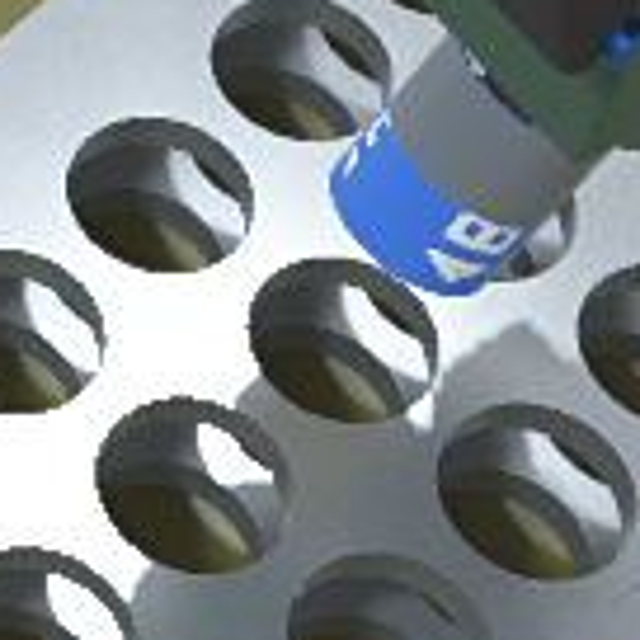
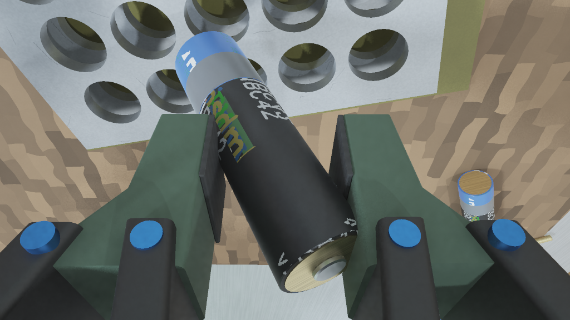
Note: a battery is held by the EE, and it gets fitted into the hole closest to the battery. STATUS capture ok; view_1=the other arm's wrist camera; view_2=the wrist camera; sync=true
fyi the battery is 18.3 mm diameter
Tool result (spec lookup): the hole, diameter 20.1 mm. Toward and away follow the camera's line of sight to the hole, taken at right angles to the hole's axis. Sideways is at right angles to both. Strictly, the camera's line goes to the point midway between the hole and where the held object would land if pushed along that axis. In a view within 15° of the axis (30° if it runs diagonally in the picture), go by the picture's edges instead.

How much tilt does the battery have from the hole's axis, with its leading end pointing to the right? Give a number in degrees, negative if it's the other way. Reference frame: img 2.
-24
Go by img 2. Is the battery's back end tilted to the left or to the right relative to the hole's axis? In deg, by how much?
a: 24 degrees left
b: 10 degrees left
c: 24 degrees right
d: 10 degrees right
c
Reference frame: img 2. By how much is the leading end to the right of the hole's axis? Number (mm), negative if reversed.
0.3
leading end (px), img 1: (408, 226)
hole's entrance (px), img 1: (343, 338)
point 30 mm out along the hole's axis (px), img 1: (420, 175)
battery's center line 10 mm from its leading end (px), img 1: (469, 157)
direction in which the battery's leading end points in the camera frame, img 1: [-0.41, 0.65, 0.64]
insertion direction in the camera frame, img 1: [-0.04, 0.54, 0.84]
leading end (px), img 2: (208, 61)
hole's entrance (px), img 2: (217, 17)
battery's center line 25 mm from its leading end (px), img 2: (242, 119)
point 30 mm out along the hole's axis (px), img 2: (204, 73)
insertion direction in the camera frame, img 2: [-0.02, -0.74, 0.68]
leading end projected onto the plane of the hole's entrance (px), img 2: (217, 20)
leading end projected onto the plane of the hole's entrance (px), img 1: (350, 346)
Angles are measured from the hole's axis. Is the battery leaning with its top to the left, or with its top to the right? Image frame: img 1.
Top to the right
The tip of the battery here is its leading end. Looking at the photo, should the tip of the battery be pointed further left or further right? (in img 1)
It should be pointed further right.
